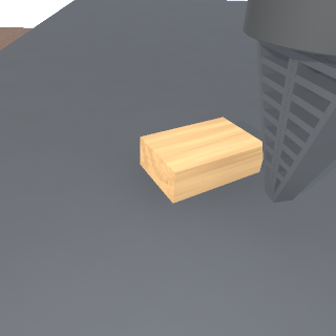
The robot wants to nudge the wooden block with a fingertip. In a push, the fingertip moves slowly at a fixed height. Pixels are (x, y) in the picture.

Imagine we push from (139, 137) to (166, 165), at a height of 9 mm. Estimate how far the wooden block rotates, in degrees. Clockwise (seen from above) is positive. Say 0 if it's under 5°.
-32
